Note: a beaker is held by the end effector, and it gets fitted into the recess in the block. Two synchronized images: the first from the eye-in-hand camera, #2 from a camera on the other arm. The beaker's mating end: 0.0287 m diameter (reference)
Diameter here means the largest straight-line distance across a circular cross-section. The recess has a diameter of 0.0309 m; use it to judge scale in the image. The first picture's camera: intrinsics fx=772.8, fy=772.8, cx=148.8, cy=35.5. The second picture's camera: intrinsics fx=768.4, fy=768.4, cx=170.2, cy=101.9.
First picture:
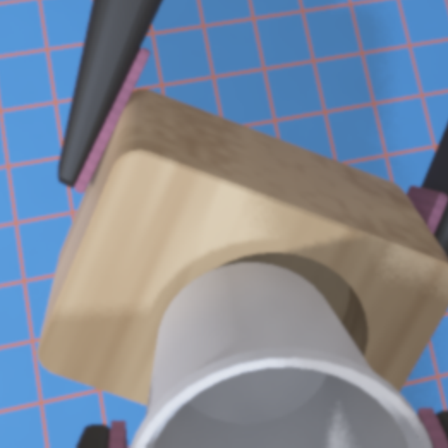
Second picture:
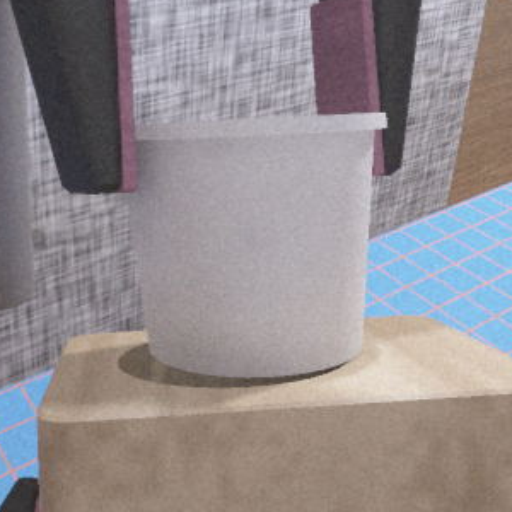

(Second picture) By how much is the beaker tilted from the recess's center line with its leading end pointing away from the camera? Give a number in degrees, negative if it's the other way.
3.6
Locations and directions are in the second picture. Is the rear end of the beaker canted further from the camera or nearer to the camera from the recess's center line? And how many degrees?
3.6° nearer
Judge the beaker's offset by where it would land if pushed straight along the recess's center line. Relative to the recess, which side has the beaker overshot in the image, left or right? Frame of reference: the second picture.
Right
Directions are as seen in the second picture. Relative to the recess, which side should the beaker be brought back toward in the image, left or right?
Left
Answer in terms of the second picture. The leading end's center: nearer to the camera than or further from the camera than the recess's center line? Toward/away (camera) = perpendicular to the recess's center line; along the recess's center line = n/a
Further
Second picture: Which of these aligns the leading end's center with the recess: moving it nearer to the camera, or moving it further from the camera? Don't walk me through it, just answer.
Nearer
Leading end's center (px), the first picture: [247, 345]
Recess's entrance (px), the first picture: [270, 338]
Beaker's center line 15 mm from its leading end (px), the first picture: [262, 410]
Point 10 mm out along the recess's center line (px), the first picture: [279, 382]
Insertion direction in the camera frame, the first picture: [0.01, -0.27, 0.96]
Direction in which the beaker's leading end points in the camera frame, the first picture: [-0.01, -0.21, 0.98]
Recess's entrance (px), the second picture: [232, 354]
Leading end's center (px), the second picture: [254, 342]
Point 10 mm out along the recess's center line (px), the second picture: [228, 279]
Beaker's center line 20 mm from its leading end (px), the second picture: [247, 195]
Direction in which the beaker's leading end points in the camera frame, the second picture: [0.05, 1.00, -0.02]
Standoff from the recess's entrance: 1.1 mm
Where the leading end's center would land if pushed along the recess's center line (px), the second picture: [254, 350]
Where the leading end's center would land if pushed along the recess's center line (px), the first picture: [247, 341]
